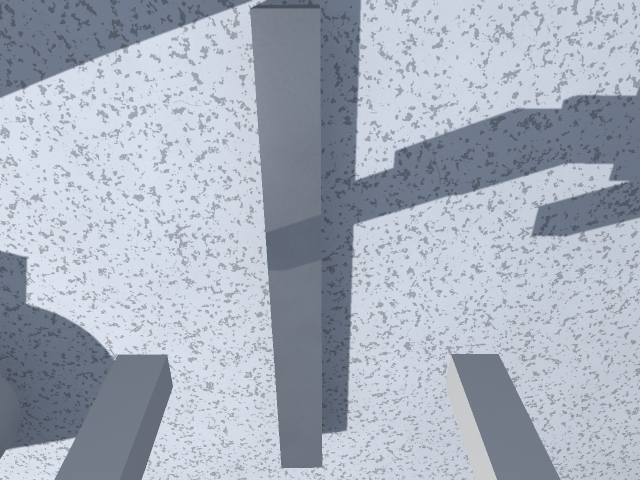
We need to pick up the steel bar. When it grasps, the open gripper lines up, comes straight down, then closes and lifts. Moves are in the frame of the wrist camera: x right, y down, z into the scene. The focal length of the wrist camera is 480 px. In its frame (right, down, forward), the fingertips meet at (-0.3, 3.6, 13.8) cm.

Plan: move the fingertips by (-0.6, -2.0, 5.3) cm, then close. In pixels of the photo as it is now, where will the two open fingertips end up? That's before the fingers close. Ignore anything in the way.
(196, 280) and (395, 280)

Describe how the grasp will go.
It's held firmly, and lifts cleanly.

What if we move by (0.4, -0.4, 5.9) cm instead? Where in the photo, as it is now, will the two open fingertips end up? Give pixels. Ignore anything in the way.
(225, 319) and (417, 319)

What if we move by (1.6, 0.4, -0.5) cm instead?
(225, 386) and (509, 386)
